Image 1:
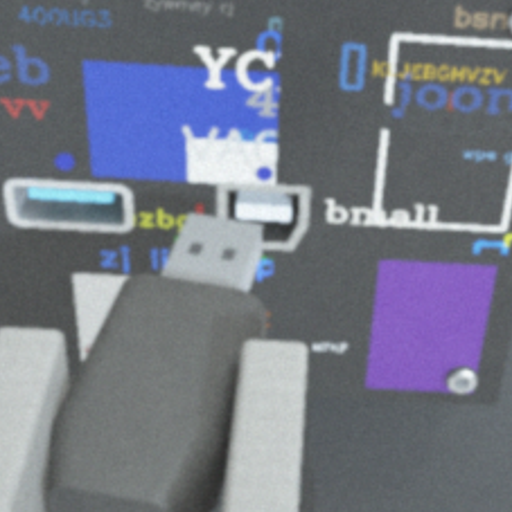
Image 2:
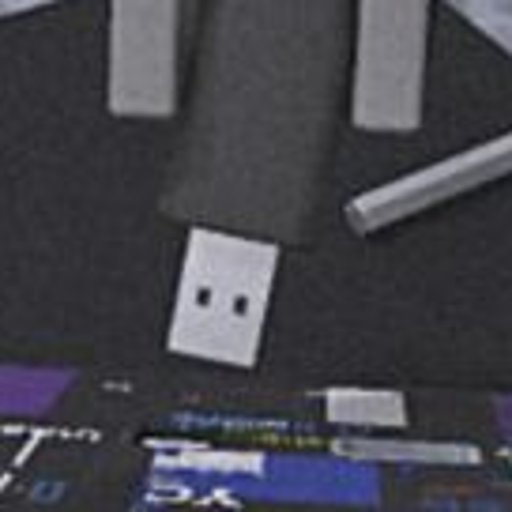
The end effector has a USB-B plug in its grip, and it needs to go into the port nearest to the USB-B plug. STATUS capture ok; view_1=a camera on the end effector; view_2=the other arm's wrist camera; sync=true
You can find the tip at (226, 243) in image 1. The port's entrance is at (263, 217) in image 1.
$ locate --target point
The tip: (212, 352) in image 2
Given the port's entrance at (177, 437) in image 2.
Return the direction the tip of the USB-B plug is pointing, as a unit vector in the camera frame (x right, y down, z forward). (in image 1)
[0.15, -0.56, 0.81]
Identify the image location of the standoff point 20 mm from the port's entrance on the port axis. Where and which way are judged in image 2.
(185, 236)
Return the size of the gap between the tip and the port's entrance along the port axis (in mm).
10 mm
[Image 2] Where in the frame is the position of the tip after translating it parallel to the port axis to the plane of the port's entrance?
(208, 449)
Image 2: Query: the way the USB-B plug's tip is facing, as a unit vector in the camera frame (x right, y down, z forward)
[-0.22, 0.95, 0.22]
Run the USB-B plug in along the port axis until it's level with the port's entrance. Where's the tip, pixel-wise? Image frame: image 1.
(234, 188)
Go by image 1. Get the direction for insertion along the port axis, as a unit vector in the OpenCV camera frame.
[-0.01, -0.59, 0.81]
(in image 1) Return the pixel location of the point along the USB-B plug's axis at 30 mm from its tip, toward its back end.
(137, 459)
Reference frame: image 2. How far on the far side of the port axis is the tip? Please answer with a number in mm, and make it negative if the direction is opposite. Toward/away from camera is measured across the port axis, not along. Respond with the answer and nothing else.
-4
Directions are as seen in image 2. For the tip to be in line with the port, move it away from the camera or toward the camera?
away
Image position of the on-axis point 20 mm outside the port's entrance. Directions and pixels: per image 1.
(248, 340)
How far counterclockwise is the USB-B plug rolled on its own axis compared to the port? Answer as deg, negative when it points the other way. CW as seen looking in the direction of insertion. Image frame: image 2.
0
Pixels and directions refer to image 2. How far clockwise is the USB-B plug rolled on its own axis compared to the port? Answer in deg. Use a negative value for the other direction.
0
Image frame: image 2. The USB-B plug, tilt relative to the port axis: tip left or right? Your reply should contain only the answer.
left
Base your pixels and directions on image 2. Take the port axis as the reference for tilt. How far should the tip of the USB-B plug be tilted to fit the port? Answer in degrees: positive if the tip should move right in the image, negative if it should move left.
+9°
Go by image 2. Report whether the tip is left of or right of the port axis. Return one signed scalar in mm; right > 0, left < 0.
3
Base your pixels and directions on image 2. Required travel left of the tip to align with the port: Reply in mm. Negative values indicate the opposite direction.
3
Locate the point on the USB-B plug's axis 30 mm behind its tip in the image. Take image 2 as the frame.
(278, 39)
